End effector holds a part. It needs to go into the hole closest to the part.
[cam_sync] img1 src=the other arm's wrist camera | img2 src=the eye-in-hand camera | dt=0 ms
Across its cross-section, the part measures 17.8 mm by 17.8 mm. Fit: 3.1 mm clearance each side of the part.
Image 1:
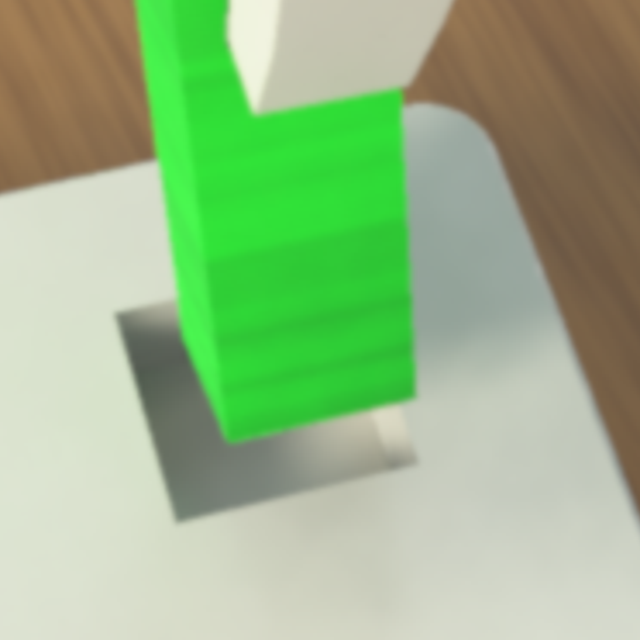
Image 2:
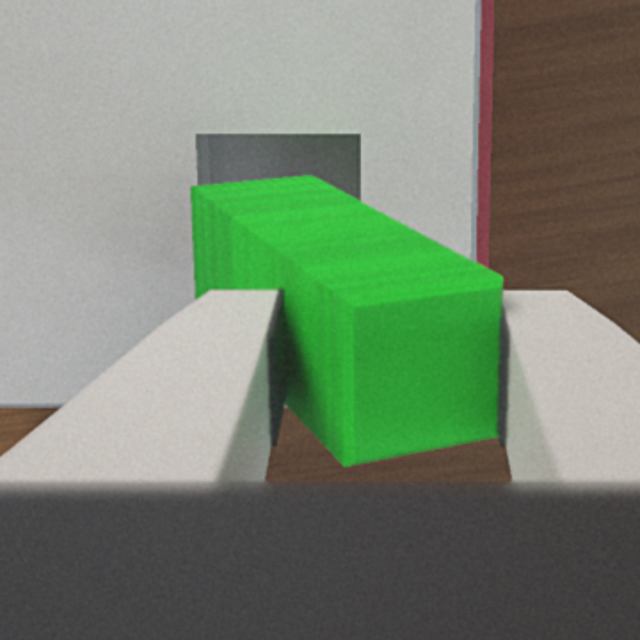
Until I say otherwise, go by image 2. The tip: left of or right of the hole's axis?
Left
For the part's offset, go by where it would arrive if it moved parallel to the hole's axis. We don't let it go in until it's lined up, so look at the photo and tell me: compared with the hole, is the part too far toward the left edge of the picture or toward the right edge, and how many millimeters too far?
Toward the left edge, 3.4 mm
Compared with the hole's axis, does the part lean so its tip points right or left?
Left
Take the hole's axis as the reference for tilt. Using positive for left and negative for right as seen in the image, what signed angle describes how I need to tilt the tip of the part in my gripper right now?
-24°
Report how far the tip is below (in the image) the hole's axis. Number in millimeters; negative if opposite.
2.2
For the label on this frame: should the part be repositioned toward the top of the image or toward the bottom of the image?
Top
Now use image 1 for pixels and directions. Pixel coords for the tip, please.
[297, 373]
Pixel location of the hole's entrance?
[264, 387]
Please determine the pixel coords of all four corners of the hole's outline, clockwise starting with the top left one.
[113, 312], [347, 258], [419, 464], [175, 523]
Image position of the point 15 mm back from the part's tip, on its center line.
[284, 233]
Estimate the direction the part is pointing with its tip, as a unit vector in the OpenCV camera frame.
[0.08, 0.74, 0.67]
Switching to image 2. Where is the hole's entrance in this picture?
[280, 214]
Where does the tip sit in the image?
[252, 240]
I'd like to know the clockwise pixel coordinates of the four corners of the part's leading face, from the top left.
[194, 190], [304, 179], [306, 288], [199, 302]
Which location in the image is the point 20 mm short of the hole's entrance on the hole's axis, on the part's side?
[267, 248]
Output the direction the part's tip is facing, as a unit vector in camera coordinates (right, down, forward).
[-0.41, -0.26, 0.88]
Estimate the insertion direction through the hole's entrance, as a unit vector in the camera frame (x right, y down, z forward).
[0.00, -0.27, 0.96]
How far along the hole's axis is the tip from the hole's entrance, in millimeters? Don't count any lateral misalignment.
7.1 mm
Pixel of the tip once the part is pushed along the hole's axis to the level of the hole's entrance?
[257, 229]
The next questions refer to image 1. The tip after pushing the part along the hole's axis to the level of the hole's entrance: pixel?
[295, 411]
